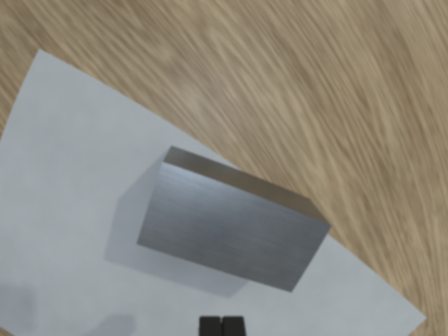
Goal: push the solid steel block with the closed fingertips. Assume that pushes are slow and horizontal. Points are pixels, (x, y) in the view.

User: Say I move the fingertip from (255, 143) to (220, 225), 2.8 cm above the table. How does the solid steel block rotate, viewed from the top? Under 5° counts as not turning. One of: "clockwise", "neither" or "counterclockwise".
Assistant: counterclockwise

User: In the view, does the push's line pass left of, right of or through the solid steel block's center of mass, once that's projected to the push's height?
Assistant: Left of it

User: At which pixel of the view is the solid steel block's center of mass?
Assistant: (232, 218)

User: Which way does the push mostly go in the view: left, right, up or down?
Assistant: down
